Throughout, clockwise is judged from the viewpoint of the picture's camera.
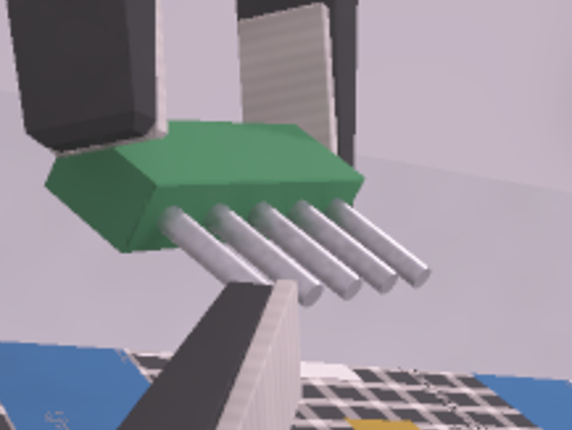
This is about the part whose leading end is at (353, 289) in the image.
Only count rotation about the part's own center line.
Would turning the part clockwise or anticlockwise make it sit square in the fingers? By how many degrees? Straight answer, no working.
15 degrees clockwise
